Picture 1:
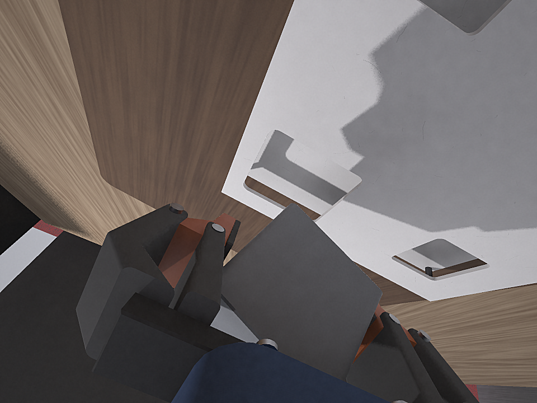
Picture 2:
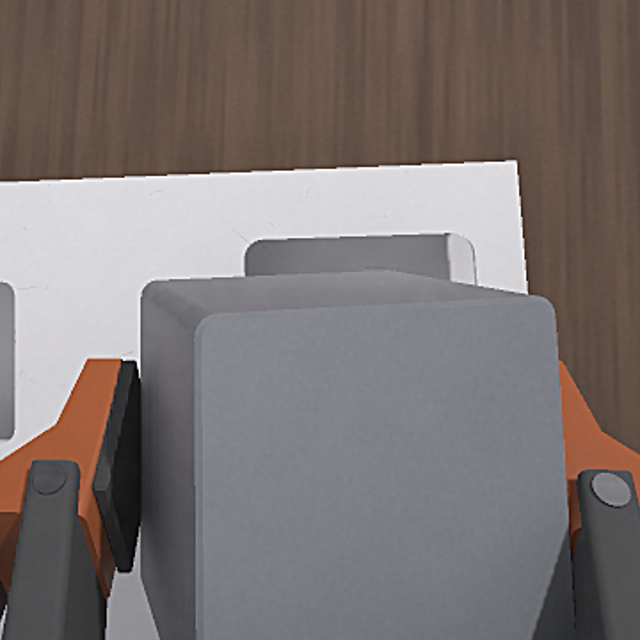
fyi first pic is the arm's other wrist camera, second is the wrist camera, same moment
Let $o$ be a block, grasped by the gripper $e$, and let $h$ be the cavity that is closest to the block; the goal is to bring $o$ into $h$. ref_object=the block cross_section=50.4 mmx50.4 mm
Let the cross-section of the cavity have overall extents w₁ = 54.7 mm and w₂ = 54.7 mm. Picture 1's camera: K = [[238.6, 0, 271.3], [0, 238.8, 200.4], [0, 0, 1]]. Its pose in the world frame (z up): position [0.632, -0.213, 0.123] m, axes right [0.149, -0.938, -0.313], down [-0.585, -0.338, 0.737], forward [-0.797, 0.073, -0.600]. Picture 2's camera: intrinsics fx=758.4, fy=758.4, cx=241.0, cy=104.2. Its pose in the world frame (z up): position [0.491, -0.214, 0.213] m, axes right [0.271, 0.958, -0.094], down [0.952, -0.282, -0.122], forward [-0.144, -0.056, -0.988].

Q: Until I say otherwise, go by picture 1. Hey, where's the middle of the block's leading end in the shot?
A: (307, 262)
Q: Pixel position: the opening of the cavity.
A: (295, 184)
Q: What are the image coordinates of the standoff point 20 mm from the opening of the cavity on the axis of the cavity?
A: (286, 210)
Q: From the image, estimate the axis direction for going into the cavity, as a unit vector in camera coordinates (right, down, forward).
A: [0.31, -0.74, 0.60]
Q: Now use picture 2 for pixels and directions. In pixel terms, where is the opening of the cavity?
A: (363, 354)
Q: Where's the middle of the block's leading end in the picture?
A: (279, 417)
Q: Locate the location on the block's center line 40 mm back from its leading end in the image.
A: (377, 498)
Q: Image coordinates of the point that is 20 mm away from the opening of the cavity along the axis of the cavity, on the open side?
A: (369, 373)
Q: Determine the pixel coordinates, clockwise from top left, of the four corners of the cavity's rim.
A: (242, 240), (473, 232), (491, 476), (251, 477)
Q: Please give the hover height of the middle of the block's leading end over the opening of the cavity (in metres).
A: 0.0432 m
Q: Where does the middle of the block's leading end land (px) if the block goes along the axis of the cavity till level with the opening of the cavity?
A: (287, 365)
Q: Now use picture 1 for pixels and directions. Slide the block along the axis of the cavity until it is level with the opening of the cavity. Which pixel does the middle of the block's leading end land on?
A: (323, 196)
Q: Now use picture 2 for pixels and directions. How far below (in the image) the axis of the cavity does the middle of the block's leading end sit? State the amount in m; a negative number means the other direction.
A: 0.0028
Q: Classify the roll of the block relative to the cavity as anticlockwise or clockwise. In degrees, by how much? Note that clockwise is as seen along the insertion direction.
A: Clockwise, 1°
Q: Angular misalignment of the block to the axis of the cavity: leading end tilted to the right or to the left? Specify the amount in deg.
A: Left, 21°
